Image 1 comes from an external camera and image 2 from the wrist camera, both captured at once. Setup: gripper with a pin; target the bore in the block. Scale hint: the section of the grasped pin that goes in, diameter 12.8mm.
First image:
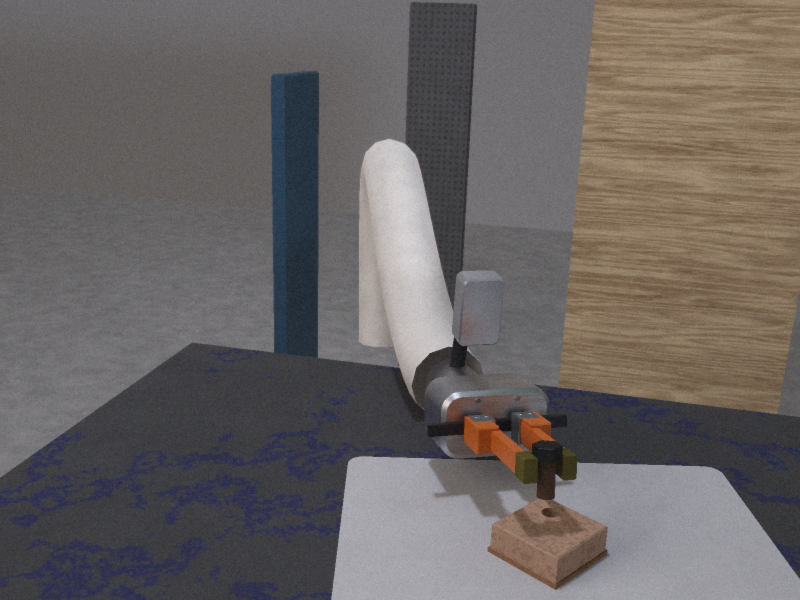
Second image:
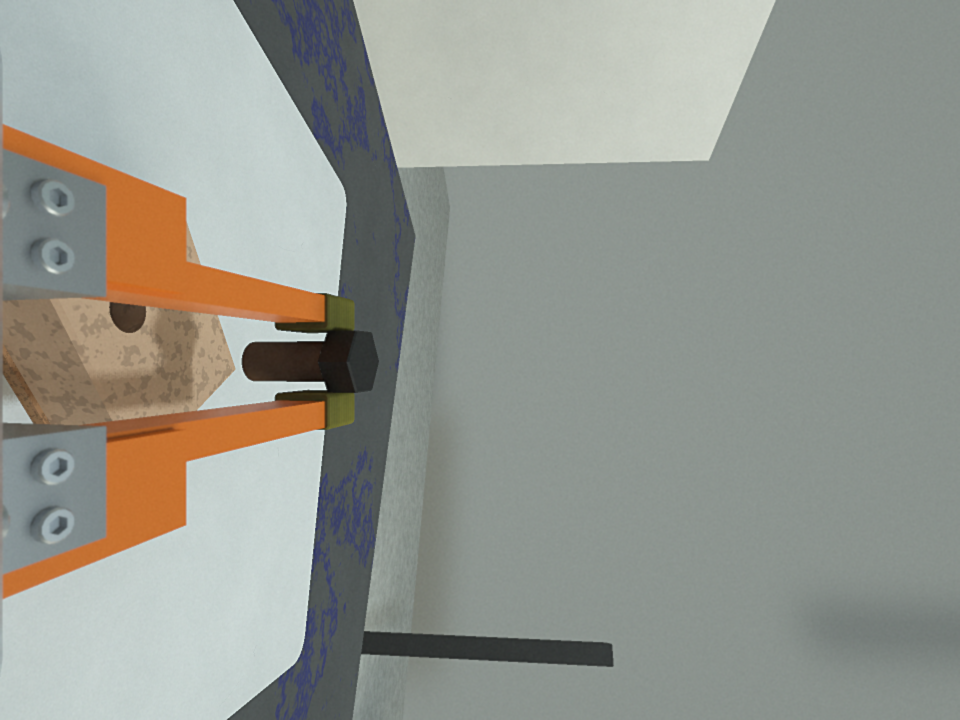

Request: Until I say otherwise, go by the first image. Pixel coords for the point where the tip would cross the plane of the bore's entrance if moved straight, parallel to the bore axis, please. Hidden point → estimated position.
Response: (542, 529)
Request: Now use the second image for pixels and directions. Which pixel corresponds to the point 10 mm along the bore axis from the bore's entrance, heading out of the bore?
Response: (161, 309)
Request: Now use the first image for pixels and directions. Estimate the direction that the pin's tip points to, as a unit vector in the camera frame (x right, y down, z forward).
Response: [0.00, 0.99, 0.16]
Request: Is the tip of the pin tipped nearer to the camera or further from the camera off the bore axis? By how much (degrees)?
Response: 8° nearer
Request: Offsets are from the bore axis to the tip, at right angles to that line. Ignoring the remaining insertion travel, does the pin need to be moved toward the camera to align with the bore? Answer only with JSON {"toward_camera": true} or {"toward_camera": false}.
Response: {"toward_camera": false}
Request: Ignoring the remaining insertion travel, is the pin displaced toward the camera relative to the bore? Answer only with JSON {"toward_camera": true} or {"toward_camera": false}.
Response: {"toward_camera": true}
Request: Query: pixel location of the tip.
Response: (545, 496)
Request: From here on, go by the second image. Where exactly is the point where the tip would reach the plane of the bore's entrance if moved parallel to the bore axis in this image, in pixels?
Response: (176, 361)
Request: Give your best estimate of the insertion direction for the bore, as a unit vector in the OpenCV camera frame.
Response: [-1.00, -0.01, 0.07]
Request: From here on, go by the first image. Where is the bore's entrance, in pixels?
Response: (550, 512)
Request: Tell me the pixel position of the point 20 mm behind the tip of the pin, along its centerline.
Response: (546, 469)
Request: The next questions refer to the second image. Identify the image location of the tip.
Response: (255, 361)
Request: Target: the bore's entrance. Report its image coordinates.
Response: (128, 309)
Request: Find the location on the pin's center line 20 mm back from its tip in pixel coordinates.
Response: (311, 361)
